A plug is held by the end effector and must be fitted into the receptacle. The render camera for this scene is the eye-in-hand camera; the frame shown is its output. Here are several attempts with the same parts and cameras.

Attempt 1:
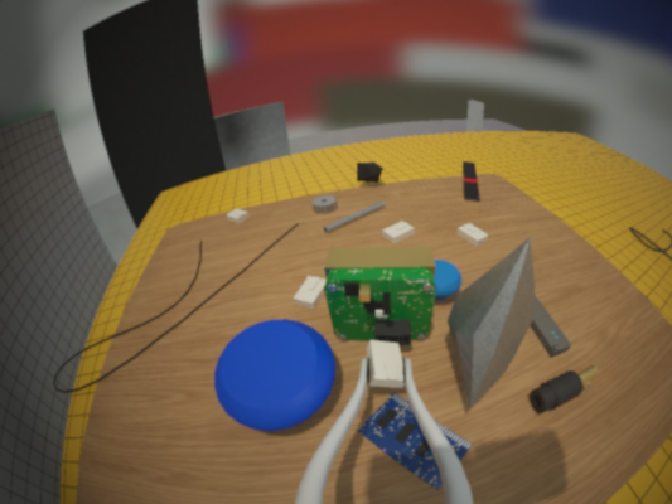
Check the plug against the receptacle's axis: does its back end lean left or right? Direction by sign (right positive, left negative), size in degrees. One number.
+8

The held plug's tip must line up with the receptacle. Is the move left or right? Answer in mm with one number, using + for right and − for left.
+6.6

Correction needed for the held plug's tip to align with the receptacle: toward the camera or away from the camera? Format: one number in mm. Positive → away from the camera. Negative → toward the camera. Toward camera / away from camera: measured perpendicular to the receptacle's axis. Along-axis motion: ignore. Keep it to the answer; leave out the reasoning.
+2.8
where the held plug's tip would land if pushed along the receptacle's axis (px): [382, 337]

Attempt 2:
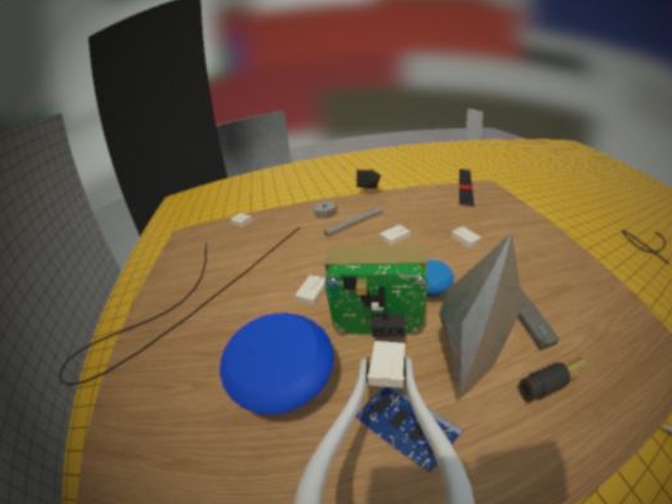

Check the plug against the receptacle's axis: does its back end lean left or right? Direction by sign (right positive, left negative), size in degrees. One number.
-5

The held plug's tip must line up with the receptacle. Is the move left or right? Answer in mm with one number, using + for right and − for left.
-0.8

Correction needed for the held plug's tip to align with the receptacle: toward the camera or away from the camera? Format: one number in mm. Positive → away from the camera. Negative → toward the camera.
+7.8
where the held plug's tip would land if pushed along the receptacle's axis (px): [389, 324]

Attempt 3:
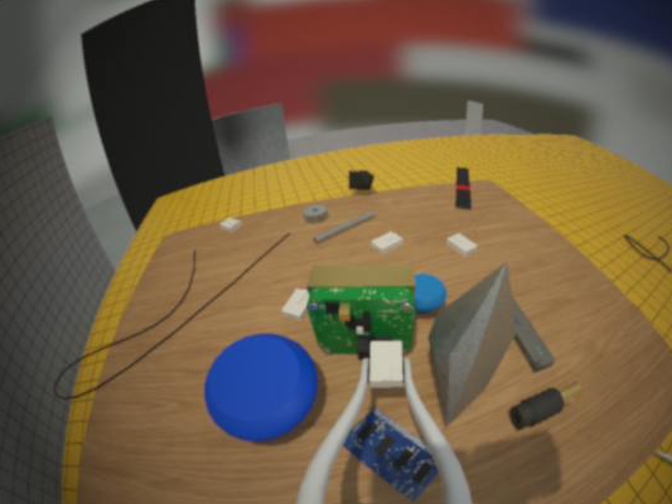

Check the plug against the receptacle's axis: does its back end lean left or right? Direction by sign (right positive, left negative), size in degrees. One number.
0

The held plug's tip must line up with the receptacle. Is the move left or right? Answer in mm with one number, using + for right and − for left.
-7.1

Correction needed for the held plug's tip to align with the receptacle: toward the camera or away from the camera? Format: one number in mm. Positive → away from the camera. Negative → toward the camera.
+13.6
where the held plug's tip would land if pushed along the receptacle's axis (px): [386, 344]

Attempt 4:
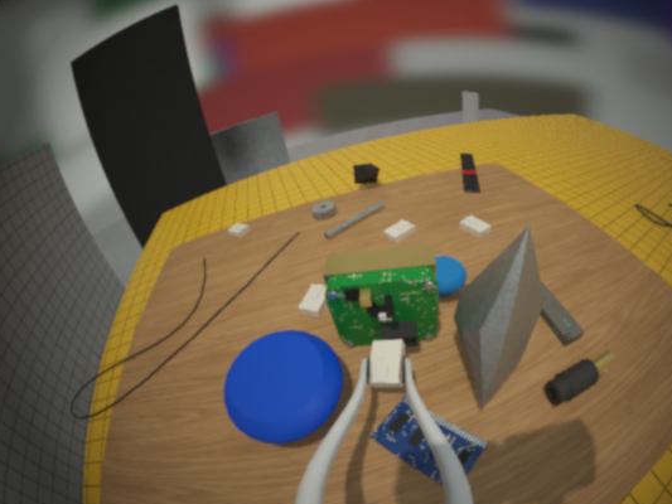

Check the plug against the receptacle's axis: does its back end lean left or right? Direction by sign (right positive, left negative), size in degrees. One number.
-8

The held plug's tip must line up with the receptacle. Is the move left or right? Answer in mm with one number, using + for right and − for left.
+6.5

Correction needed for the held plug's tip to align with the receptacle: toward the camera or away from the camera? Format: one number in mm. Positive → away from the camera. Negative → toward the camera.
+3.5
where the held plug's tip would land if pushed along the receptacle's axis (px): [389, 340]

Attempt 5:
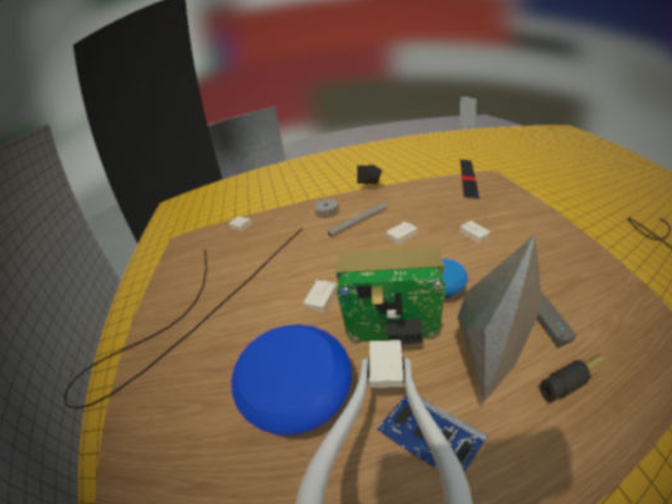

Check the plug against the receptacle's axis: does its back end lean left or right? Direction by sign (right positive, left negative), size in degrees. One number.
0

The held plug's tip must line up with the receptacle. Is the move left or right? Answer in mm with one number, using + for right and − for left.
+13.0

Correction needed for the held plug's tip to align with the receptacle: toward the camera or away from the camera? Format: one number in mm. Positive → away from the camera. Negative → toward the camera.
+7.6
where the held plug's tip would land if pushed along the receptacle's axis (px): [384, 333]

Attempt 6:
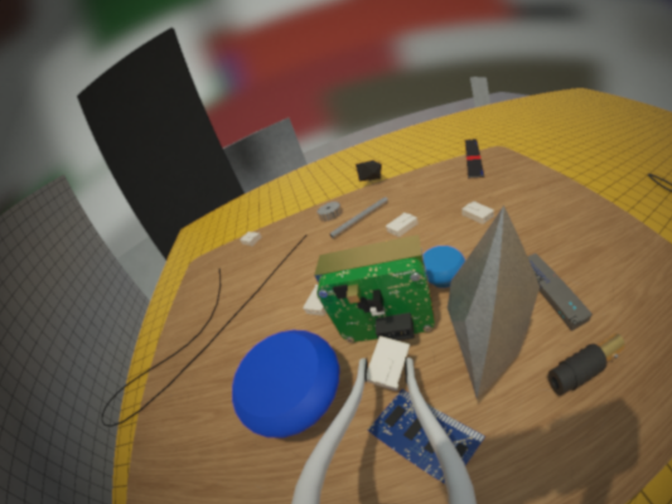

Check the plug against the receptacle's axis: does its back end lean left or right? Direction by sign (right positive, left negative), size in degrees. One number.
-18

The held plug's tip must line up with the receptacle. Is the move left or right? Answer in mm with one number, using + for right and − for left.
+0.4

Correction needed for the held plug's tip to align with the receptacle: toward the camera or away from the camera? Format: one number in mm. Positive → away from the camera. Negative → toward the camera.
+1.9
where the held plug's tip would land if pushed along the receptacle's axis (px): [394, 334]

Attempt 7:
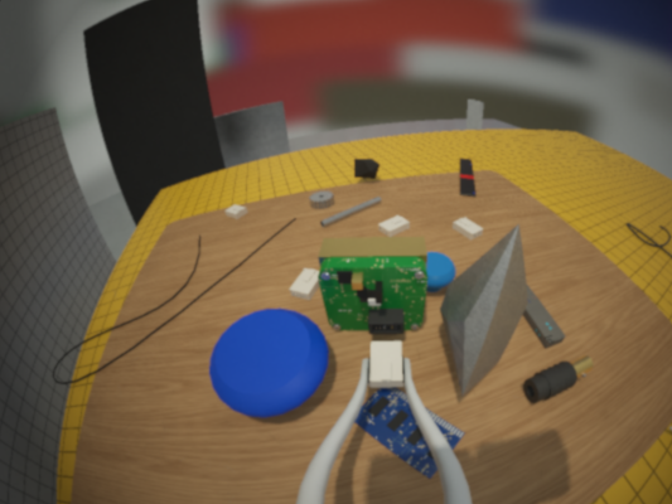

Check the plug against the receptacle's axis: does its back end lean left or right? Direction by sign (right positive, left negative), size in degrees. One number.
0

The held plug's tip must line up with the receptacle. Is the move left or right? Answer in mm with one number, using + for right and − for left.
0.0

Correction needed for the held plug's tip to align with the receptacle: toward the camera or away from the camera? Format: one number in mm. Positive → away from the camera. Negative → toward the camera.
0.0
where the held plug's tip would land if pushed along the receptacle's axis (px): [386, 329]
